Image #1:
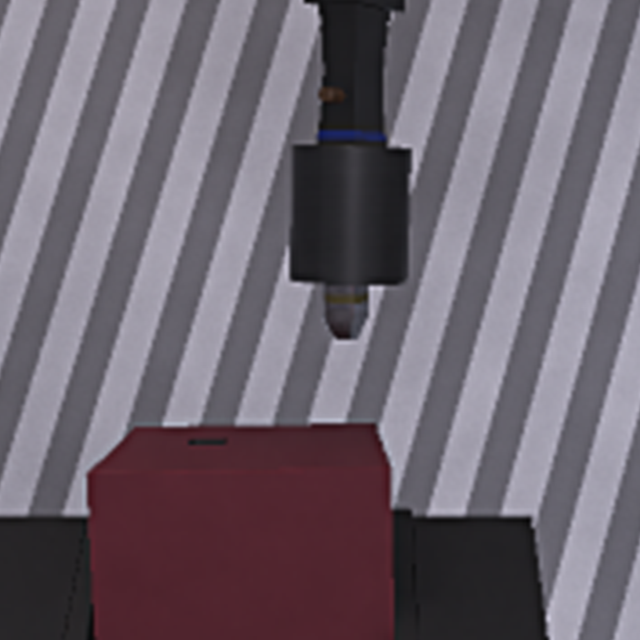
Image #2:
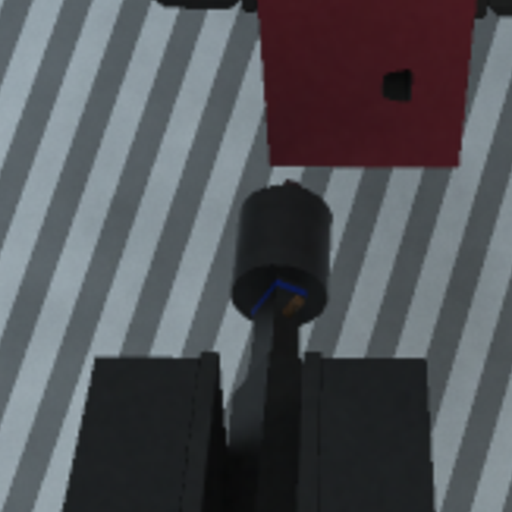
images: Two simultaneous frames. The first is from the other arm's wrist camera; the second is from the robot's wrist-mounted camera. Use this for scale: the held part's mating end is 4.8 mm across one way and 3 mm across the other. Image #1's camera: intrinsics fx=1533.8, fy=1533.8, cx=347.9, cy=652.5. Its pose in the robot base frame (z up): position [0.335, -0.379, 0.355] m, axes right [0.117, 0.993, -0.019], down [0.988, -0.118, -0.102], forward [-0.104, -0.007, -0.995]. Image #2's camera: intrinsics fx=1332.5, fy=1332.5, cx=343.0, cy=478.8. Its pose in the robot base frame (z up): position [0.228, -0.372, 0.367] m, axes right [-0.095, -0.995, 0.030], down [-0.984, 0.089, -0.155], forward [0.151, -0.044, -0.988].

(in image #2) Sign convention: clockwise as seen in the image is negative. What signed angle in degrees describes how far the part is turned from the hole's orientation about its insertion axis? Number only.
-29.1
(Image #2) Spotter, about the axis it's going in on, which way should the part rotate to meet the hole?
Counterclockwise
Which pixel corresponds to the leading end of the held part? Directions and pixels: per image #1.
[347, 338]
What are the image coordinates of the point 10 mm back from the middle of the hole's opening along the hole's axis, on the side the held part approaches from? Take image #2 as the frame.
[398, 147]
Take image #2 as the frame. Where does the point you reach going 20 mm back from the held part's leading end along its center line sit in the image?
[277, 312]
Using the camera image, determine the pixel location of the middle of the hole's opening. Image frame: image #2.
[397, 86]
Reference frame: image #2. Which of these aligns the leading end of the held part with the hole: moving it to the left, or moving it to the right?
Right
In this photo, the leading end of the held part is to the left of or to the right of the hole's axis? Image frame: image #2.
Left
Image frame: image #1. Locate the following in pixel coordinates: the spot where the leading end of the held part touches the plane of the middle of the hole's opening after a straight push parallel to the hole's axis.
[348, 430]
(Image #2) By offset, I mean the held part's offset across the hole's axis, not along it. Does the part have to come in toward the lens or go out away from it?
in
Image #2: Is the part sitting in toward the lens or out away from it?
out
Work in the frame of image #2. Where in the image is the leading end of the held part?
[288, 185]
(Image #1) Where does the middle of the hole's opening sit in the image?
[208, 441]
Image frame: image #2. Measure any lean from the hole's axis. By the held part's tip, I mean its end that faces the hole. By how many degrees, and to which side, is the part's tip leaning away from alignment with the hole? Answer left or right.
2.1 degrees, right
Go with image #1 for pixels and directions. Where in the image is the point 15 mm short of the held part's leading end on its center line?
[351, 177]
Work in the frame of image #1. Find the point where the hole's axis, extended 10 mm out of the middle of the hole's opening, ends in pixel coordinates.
[204, 332]
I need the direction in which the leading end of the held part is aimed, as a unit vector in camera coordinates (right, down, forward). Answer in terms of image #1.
[-0.02, 0.96, 0.29]
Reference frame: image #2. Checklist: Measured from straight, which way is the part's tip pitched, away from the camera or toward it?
The tip is pitched 2.5° away from the camera.
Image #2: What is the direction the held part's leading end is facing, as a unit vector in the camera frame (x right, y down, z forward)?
[0.04, -0.85, 0.53]
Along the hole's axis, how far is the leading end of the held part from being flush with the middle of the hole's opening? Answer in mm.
8.8 mm
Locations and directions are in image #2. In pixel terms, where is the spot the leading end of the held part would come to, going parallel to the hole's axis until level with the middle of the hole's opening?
[290, 132]
